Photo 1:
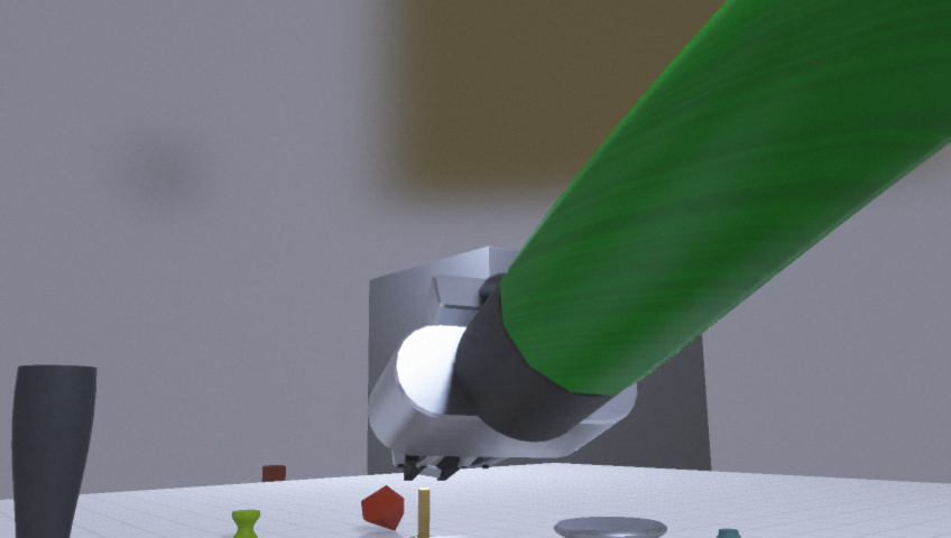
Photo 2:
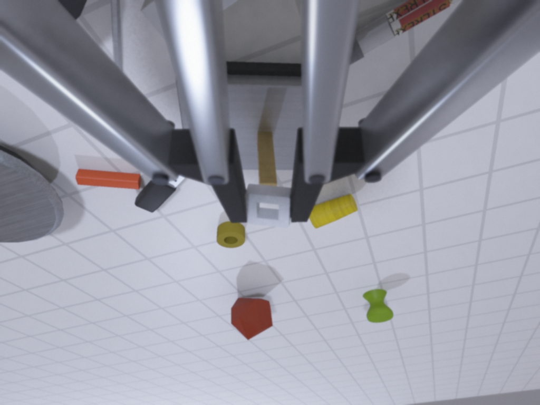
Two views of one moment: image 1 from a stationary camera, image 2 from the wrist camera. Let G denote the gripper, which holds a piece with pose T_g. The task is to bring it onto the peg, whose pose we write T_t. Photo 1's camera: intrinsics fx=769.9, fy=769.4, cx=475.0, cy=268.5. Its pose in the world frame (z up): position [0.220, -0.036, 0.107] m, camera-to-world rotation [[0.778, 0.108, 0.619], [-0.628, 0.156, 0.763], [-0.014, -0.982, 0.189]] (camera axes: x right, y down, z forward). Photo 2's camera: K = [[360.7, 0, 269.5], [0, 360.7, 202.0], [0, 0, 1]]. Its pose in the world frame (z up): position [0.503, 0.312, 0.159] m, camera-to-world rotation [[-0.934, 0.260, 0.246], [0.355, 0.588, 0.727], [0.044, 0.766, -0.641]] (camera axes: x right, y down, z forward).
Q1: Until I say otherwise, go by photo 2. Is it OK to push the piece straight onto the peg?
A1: Not yet. Swing the piece's tail end 12° right, pivoting on its leading end. Roll it 4° clockwise, as seen from its tail end. Shift the piece 3 mm away from the camera. Then push it straight on.
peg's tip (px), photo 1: (424, 488)
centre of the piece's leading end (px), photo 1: (425, 474)
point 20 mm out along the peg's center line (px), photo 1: (424, 459)
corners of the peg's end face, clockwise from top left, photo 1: (418, 487), (428, 487), (430, 489), (420, 489)
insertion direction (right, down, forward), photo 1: [-0.01, 1.00, -0.09]
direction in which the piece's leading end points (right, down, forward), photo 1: [-0.21, 0.97, -0.16]
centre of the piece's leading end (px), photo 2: (270, 200)
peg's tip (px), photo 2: (268, 189)
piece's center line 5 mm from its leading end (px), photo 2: (267, 209)
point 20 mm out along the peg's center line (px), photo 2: (270, 225)
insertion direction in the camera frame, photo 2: [-0.05, -0.70, 0.72]
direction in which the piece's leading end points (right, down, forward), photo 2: [0.16, -0.69, 0.70]
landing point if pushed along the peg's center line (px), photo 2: (268, 183)
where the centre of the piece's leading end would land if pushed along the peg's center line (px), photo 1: (425, 489)

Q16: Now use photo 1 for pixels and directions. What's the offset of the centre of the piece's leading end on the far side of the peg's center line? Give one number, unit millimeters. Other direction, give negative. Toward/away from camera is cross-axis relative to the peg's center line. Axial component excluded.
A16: -3

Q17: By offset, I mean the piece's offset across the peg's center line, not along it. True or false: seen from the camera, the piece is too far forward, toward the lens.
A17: True
